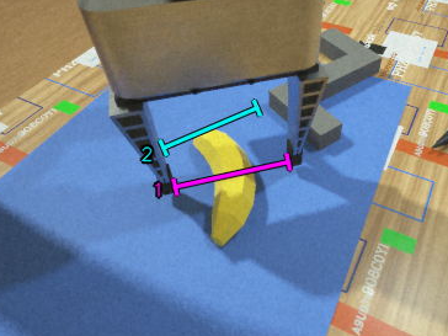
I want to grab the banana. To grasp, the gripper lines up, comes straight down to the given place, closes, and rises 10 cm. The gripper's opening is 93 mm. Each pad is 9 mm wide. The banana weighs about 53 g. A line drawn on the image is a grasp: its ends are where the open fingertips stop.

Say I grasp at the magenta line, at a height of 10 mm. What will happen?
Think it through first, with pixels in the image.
Open fingertips: (175, 187) and (288, 162)
Way in: clear.
The fingers overlap it by 17 mm from their tips.
Width at the pads: 31 mm
Once gripped, the pads press on it head-on.
Weight: about 53 g
Center of mass: (227, 173), 5 mm horizontally from the middle of where it's gripped
The pads can hold that.
Answer: It's held firmly, and lifts cleanly.
